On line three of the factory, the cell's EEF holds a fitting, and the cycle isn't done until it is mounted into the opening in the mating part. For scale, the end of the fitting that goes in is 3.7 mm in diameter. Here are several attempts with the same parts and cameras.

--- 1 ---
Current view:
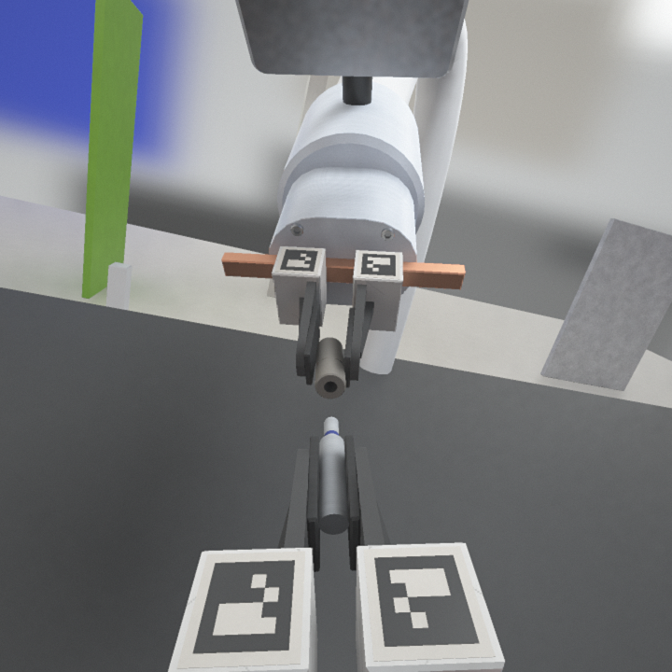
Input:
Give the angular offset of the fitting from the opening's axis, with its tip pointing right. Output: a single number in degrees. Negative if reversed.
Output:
0
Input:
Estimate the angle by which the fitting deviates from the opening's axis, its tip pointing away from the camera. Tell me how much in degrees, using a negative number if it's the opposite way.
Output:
0
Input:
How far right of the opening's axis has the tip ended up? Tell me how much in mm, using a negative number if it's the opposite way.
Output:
0.0
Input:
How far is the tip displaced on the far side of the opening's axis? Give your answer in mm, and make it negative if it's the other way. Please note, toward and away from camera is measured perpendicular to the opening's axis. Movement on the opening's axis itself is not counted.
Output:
0.0
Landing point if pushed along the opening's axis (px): (330, 387)

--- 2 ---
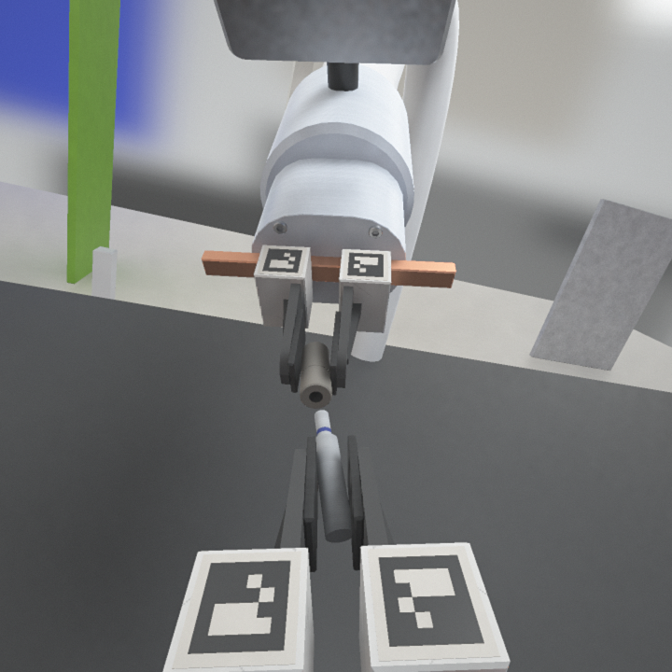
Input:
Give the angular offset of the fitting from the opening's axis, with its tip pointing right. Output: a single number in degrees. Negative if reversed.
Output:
-6
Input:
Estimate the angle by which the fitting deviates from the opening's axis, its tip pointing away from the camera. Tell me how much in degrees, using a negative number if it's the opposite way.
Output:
-11
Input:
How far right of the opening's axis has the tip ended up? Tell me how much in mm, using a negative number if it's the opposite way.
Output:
+1.3
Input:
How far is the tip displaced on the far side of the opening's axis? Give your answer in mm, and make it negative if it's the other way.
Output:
-3.3
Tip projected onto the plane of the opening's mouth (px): (320, 387)

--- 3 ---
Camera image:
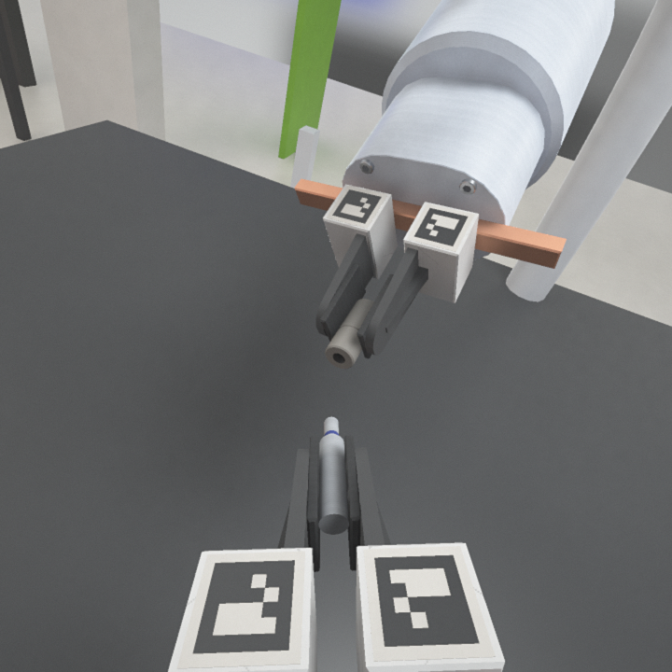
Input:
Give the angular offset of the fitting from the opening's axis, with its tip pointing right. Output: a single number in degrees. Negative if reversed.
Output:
-18
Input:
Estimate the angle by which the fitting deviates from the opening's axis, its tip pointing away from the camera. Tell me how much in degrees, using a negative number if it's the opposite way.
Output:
+25
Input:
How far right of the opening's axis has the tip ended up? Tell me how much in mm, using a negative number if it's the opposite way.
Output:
+7.0
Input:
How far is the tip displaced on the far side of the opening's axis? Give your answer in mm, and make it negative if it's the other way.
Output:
+1.6
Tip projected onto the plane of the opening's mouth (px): (357, 373)

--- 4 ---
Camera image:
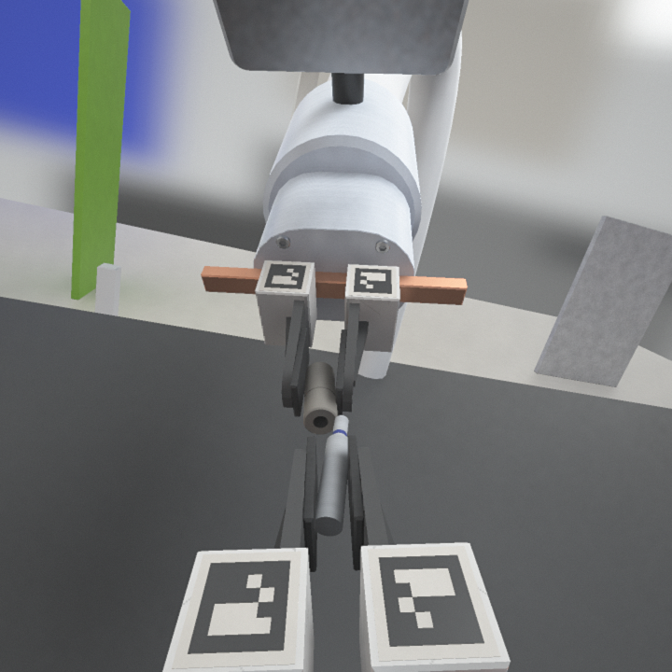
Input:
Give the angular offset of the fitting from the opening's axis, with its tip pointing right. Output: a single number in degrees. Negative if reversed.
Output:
+8
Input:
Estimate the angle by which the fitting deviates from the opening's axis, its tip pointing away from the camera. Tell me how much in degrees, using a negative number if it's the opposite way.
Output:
-2
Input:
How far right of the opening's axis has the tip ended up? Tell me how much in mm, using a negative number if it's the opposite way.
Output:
+5.7
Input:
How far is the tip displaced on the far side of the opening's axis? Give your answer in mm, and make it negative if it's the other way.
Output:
-1.2
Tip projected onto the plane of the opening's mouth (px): (341, 417)

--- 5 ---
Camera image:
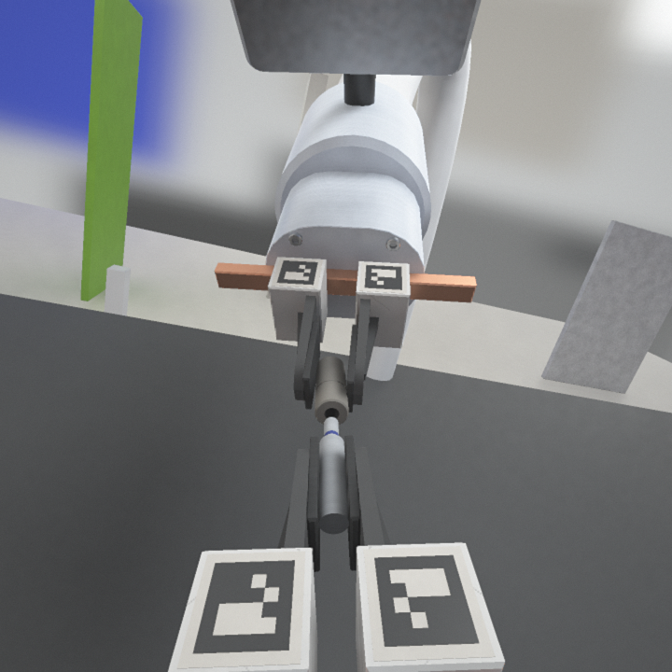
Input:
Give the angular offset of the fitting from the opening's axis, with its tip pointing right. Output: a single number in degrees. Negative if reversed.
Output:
0
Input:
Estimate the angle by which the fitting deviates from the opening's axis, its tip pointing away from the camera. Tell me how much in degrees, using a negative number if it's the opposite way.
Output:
0
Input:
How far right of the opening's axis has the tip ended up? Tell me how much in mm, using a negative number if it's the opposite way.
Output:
-0.2
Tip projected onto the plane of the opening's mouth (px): (331, 413)

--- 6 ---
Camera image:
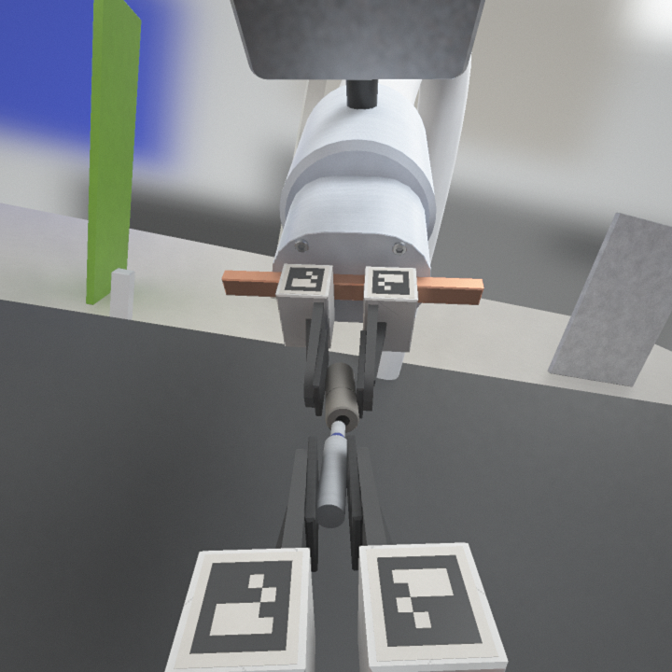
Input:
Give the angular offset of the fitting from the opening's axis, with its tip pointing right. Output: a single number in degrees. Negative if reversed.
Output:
+5
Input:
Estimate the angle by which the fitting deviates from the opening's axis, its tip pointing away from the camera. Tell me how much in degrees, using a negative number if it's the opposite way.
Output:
+7
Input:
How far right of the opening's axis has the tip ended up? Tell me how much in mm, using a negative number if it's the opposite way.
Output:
-1.2
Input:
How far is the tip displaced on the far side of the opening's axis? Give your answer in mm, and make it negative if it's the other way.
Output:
-0.7
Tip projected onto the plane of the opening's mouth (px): (338, 419)
